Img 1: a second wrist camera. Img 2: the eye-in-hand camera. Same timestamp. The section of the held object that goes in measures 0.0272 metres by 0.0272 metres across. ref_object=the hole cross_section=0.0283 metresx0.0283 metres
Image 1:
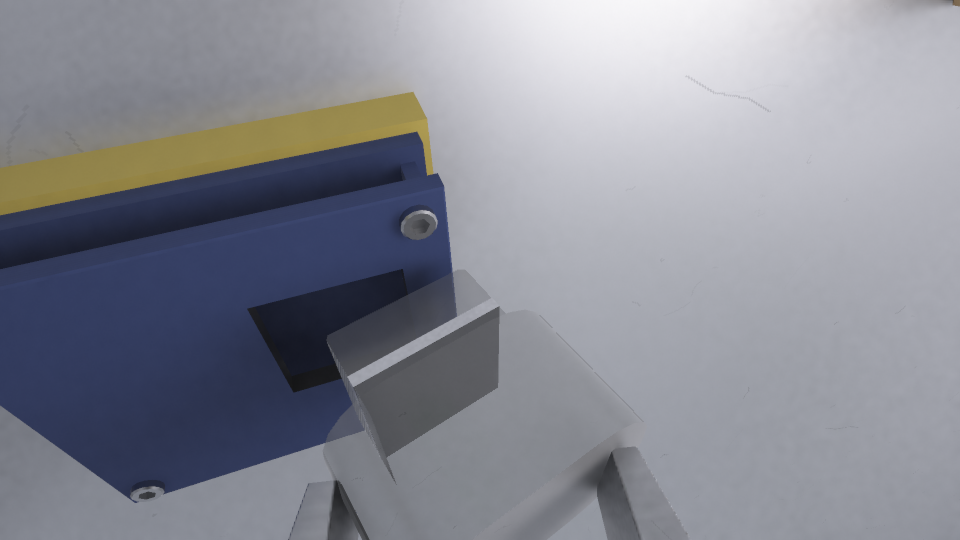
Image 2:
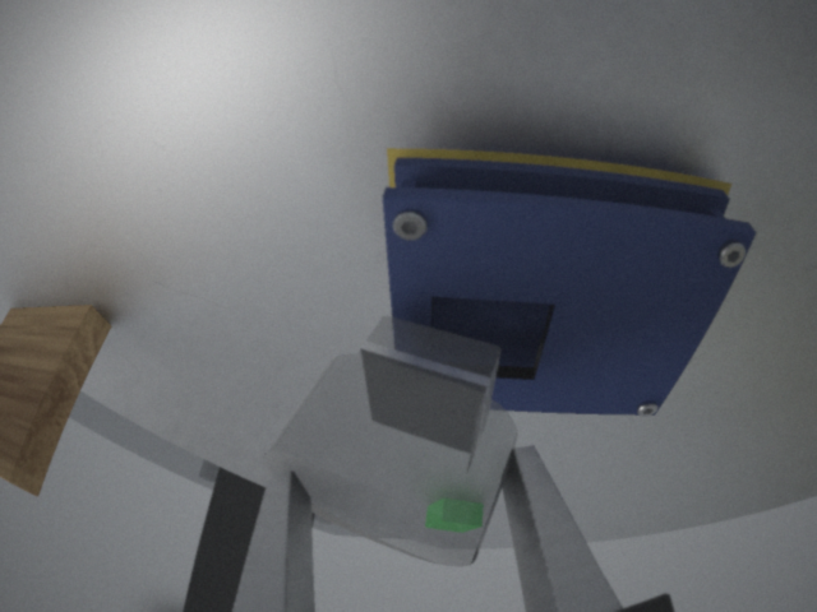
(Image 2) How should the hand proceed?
Tilt the held object's rear end 16° right and 2° away from the camera, pivoting on its leading end. Move the held object 11.3 mm right and 1.7 mm towards the camera. Then guide it straight in.

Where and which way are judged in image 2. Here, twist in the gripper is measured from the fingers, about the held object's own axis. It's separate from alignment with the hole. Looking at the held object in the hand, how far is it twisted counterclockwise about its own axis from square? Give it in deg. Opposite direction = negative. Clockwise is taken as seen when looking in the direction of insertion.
-1

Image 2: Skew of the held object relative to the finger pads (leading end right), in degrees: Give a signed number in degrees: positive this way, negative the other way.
29
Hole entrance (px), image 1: (344, 335)
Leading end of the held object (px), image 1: (405, 342)
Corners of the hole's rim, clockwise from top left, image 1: (246, 308), (402, 268), (420, 355), (293, 392)
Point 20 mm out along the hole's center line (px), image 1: (361, 420)
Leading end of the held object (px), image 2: (440, 368)
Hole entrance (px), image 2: (488, 342)
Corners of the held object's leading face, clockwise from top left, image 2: (387, 315), (499, 346), (486, 415), (393, 386)
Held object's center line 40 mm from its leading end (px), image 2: (365, 515)
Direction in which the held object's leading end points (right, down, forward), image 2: [0.39, -0.62, 0.68]
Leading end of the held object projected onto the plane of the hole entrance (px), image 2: (442, 344)
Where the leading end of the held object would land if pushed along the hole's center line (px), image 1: (397, 313)

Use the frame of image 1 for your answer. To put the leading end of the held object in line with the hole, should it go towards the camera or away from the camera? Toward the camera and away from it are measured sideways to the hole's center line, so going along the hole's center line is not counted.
Away

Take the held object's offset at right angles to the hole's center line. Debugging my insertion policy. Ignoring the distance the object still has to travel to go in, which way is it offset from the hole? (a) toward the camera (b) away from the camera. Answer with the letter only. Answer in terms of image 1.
a
